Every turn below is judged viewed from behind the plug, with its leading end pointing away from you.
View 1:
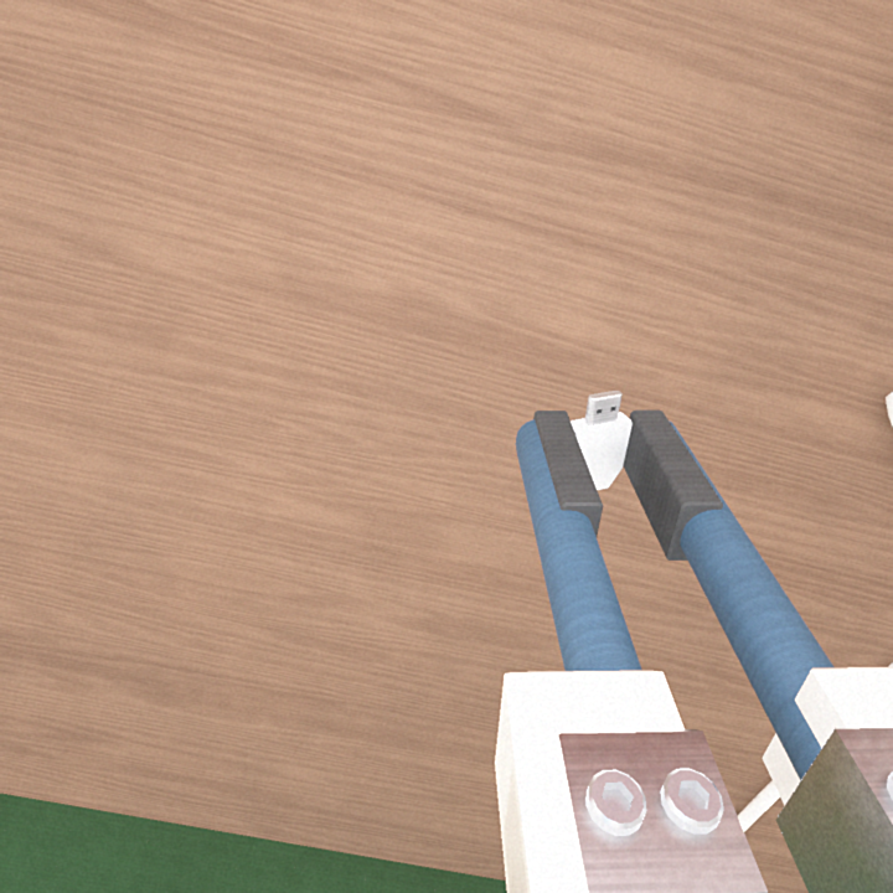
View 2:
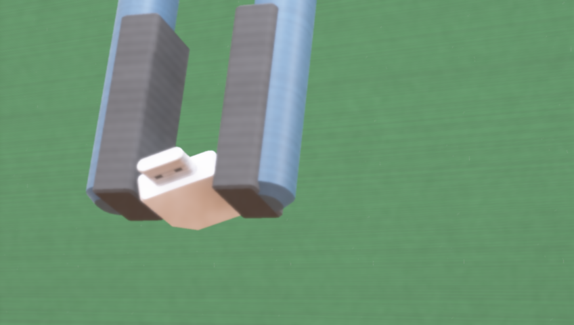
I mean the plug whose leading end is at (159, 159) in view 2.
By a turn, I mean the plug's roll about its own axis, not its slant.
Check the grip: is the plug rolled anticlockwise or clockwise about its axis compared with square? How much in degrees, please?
18° clockwise
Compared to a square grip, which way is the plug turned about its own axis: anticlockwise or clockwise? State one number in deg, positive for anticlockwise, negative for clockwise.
-18
